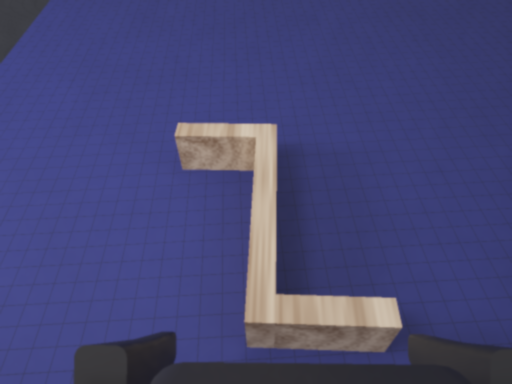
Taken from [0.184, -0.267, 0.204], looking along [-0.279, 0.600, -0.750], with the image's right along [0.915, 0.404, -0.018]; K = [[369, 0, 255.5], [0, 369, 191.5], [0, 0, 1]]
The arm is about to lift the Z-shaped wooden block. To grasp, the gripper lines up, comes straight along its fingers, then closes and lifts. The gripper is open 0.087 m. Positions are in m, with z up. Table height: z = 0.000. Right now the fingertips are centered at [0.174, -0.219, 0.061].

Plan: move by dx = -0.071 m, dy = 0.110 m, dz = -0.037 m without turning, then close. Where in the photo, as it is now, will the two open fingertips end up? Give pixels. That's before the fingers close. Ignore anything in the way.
[183, 171] and [310, 171]

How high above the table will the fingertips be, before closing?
0.023 m

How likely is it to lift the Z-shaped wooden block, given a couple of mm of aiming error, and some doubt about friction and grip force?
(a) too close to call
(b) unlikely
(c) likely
c

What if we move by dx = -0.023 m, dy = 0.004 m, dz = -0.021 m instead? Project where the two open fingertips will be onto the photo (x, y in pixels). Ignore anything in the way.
[144, 333] and [340, 335]

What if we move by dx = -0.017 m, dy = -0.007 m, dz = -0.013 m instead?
[137, 355] and [352, 358]
